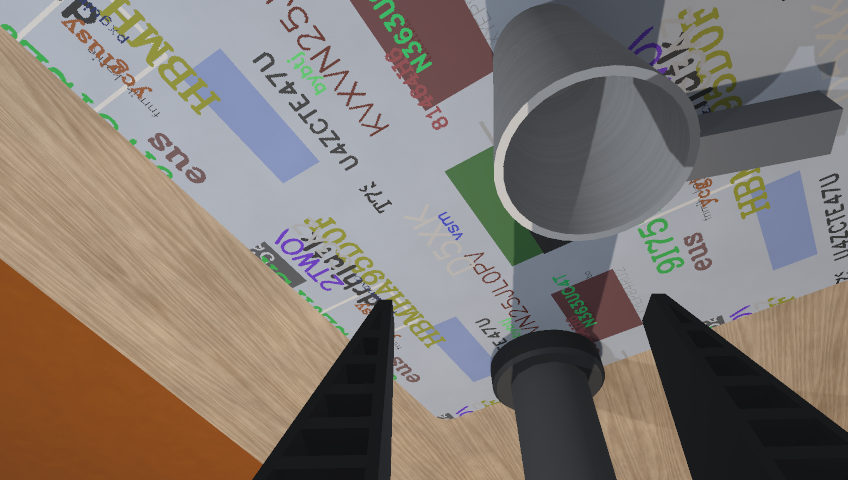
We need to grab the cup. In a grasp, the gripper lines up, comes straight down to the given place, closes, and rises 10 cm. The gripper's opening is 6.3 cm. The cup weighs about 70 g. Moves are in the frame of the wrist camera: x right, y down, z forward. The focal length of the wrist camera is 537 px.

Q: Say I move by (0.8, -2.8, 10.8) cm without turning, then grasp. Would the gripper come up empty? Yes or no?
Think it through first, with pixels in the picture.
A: Open fingertips: (425, 219) and (565, 215)
Their height above the table: 8.4 cm
Way in: a finger hits the cup at (578, 239).
Answer: Yes

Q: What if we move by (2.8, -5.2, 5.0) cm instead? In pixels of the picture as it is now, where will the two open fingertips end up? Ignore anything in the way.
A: (482, 141) and (667, 137)

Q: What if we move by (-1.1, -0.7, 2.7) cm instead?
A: (363, 278) and (573, 273)
